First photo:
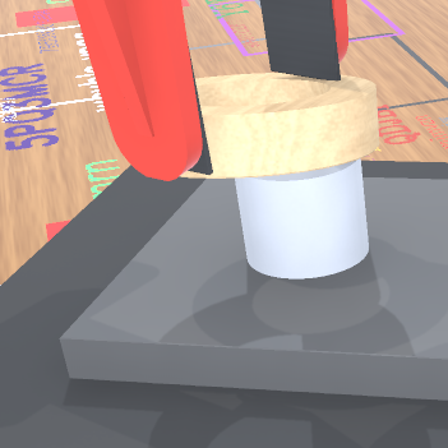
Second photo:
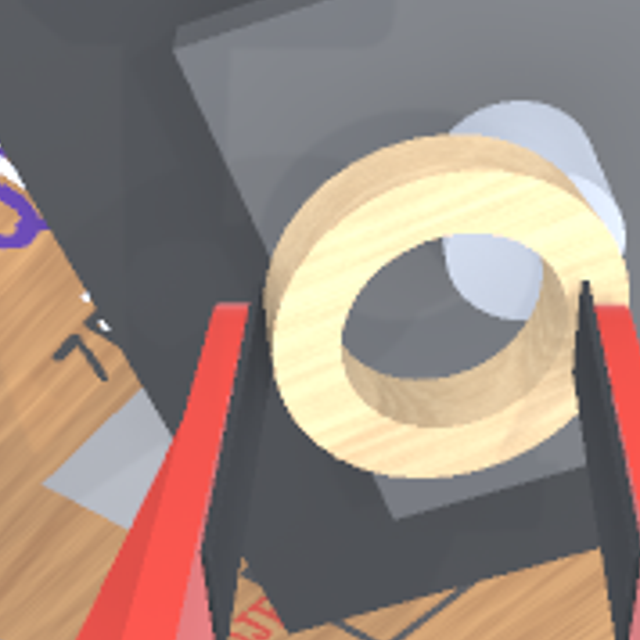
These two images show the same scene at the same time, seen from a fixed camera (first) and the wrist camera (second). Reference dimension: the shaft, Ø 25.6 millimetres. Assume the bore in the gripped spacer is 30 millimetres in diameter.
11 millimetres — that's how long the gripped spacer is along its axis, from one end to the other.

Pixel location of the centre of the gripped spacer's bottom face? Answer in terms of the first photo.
(255, 150)

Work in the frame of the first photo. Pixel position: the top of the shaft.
(296, 156)

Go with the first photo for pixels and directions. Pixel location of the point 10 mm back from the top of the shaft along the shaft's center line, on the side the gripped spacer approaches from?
(290, 107)

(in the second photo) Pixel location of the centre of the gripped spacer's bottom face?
(437, 290)

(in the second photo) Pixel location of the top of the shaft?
(535, 248)

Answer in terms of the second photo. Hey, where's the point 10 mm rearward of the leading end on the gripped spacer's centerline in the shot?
(455, 332)

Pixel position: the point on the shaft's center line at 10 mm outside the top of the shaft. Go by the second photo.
(548, 291)

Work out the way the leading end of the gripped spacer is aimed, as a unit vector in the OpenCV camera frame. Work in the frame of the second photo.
[-0.22, -0.45, 0.86]

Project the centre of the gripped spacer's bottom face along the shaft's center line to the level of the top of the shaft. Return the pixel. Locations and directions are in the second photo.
(432, 262)

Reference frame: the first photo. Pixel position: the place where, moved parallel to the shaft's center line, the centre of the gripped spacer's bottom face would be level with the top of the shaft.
(260, 183)

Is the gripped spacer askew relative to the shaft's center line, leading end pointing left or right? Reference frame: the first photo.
Left

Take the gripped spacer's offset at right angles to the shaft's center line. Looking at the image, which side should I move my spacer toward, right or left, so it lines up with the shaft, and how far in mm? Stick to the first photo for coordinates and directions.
Right, 7.7 mm

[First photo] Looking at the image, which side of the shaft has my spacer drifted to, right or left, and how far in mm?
Left, 7.7 mm

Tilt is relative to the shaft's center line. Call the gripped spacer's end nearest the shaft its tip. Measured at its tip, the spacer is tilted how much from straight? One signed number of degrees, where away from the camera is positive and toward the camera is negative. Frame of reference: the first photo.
-8°

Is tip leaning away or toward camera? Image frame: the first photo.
toward

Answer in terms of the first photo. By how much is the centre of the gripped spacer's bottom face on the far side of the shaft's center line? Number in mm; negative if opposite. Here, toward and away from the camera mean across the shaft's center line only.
-12.5

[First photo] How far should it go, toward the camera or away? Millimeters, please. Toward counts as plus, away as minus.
-12.5 mm
